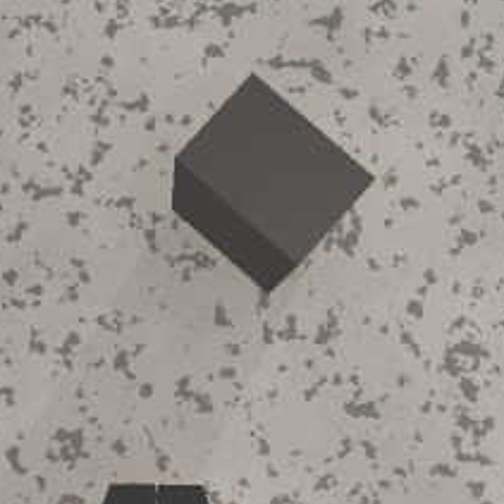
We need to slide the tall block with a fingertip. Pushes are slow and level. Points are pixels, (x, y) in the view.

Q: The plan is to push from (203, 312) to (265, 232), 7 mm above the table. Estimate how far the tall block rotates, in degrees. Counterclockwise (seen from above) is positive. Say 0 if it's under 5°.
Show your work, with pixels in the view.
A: In the view, it goes mostly up.
The center of mass is at (261, 195). Projected to the push's height, it's at (252, 213).
The push's line passes right of the center of mass.
Pushing up, right of the center of mass, turns it counterclockwise.
Answer: 38
